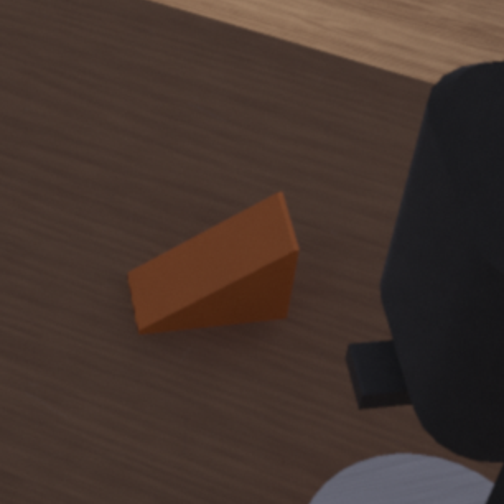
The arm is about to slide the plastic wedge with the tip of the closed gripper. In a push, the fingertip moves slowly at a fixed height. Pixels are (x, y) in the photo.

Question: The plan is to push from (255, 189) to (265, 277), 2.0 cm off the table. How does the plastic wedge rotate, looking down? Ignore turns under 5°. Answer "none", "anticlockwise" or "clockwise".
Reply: clockwise
